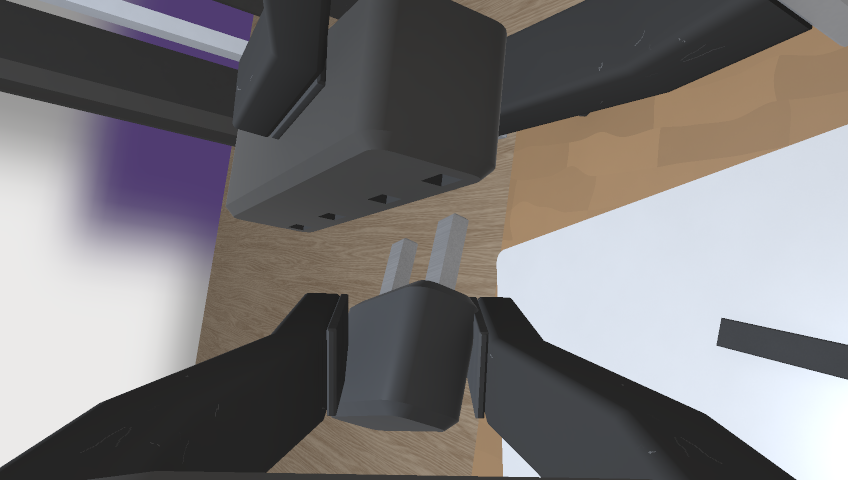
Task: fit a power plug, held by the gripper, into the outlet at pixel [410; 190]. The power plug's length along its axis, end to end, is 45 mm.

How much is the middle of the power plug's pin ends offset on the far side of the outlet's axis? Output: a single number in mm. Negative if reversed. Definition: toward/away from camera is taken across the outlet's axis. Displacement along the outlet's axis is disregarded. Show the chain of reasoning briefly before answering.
Tip at (428, 231), outlet at (410, 190)
Gap along the axis ≈ 2.7 mm
Pushed straight in, it lands at (429, 220)
Its miss has a component of 27.3 px further from the camera
Scale that way ≈ 1.07 px/mm
Offset = 27.3 / 1.07 = 25.5 mm
=> 25.5
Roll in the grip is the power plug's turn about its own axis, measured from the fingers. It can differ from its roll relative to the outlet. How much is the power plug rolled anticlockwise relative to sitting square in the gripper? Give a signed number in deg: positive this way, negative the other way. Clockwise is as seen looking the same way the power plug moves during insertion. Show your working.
Across its tip, its midline runs from (421, 228) to (435, 234)
Square in the fingers, that would run from (419, 229) to (436, 233)
So it's rolled about 30° clockwise
=> -30
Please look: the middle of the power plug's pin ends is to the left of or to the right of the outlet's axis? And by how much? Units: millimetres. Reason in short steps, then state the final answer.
Tip at (428, 231), outlet at (410, 190)
Gap along the axis ≈ 2.7 mm
Pushed straight in, it lands at (429, 220)
Its miss has a component of 21.5 px to the right
Scale that way ≈ 4.62 px/mm
Offset = 21.5 / 4.62 = 4.7 mm
=> right, 4.7 mm
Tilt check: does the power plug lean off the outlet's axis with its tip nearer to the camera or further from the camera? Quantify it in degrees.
further, 13 degrees
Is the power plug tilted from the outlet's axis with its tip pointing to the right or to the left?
right
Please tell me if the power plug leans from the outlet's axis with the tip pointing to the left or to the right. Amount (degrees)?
right, 7 degrees
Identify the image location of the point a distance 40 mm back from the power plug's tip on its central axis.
(389, 400)
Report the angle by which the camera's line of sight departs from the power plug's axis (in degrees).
66 degrees
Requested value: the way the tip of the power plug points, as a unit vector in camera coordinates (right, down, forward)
[0.21, -0.90, 0.39]
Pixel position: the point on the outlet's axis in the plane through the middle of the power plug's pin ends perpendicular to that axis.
(409, 203)
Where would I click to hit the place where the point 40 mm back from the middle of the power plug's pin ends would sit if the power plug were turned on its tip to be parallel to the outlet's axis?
(410, 405)
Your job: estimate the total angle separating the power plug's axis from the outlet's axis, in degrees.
14 degrees
